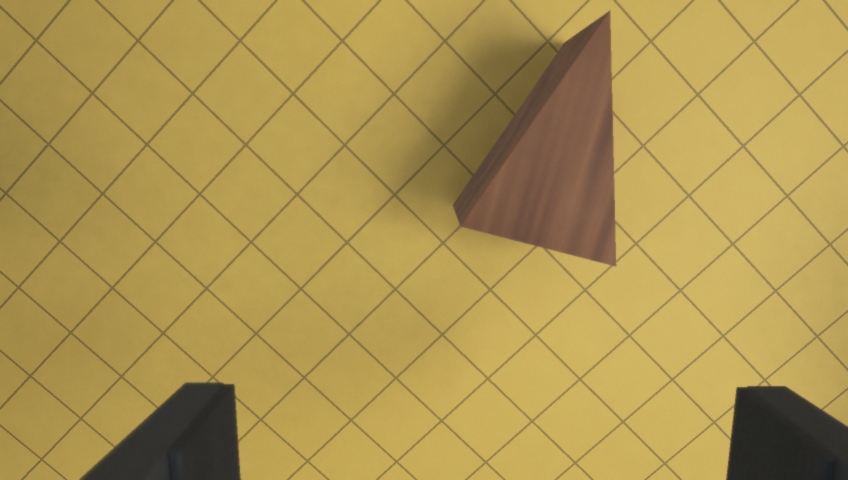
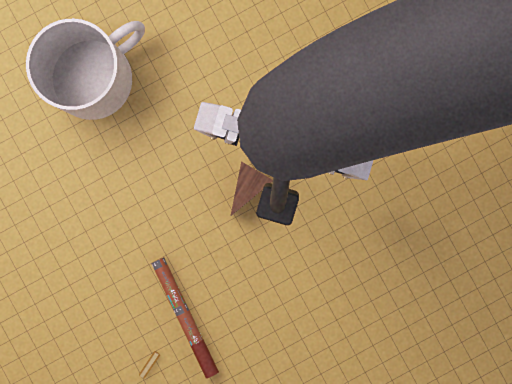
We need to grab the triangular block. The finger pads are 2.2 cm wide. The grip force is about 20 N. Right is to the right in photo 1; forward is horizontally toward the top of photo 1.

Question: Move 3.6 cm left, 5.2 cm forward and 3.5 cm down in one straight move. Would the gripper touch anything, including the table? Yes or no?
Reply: No

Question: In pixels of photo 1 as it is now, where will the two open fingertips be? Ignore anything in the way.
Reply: (114, 142) and (504, 143)

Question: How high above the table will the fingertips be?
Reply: 5.1 cm

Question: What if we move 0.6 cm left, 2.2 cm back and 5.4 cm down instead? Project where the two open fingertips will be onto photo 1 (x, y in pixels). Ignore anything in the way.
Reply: (285, 411) and (595, 413)

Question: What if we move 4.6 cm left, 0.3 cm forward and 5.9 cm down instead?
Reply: (148, 318) and (454, 319)
